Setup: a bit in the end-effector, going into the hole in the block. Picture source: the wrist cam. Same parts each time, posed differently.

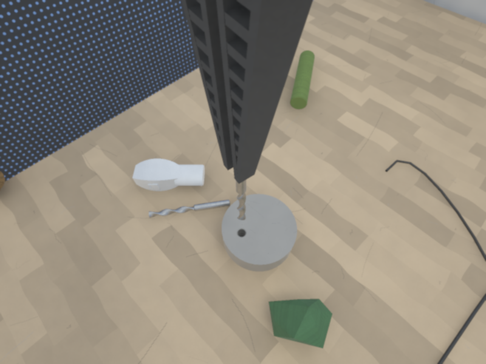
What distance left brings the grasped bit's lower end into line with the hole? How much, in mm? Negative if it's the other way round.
0
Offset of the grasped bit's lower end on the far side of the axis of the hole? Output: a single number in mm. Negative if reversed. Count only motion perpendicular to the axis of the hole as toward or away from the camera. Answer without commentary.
0
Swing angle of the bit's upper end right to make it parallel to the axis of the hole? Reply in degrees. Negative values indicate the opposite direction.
0
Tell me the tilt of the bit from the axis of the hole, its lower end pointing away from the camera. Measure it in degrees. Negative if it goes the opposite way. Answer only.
0
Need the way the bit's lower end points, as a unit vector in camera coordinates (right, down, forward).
[0.00, 0.52, 0.85]

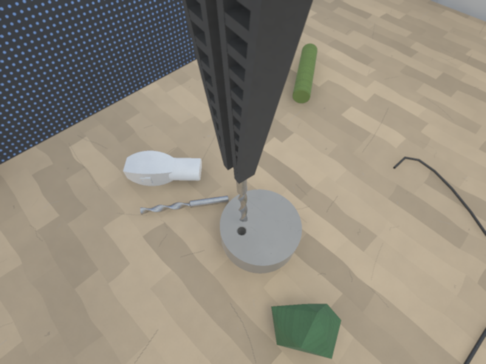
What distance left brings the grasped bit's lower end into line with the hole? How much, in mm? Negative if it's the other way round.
1
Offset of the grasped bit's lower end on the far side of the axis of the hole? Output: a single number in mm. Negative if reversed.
4
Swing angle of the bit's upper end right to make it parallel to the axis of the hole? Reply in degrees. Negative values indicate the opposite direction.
3
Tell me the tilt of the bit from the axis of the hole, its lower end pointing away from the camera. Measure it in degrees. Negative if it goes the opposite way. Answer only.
0
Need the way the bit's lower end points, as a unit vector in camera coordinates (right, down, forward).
[0.02, 0.54, 0.84]

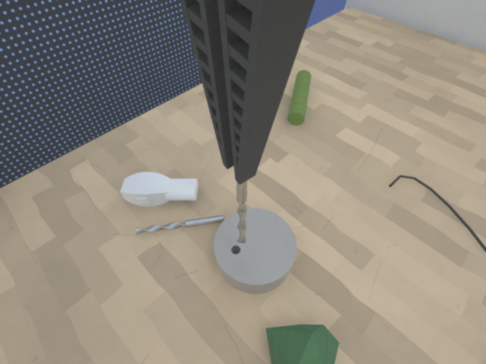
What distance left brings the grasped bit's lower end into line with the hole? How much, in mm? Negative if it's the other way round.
4
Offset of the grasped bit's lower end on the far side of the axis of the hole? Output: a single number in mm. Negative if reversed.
-2
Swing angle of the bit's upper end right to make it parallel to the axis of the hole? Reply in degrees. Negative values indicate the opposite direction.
-1
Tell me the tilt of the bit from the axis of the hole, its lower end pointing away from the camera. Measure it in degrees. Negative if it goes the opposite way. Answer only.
-10
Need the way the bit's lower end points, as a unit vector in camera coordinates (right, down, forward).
[-0.01, 0.74, 0.67]

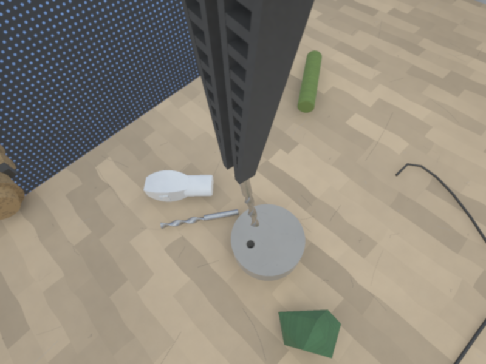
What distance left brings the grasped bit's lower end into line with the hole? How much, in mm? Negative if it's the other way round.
4
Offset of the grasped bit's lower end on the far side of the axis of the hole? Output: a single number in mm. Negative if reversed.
2
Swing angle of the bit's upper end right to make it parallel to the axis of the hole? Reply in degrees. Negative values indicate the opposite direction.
5
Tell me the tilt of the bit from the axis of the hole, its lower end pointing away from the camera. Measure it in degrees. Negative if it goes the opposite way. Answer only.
-7
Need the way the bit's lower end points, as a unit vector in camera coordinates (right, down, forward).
[0.15, 0.59, 0.80]

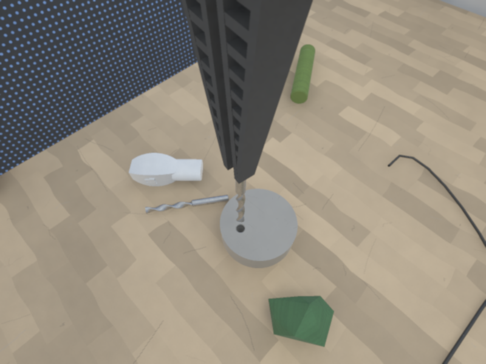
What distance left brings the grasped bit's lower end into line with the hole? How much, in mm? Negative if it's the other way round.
0
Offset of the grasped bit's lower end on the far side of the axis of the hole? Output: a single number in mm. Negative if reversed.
-2
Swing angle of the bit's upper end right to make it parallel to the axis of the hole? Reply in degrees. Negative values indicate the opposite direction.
-1
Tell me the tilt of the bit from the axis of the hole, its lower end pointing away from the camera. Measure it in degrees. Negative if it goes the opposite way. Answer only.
-1
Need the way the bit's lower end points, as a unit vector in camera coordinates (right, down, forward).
[-0.01, 0.55, 0.84]

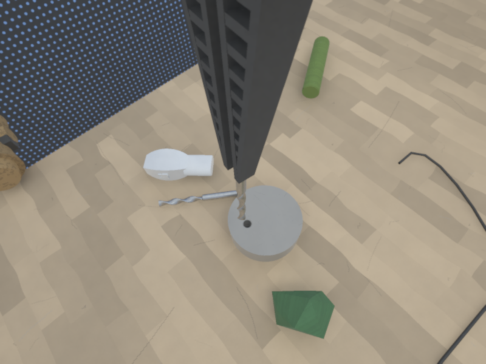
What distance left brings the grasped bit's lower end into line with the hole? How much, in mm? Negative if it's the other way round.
-4
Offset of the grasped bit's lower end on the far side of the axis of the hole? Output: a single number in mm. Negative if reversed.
-6
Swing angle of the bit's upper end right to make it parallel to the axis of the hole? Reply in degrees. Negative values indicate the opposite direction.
-3
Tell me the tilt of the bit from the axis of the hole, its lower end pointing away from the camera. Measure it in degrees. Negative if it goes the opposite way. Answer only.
-2
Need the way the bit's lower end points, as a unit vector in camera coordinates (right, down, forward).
[0.00, 0.52, 0.85]
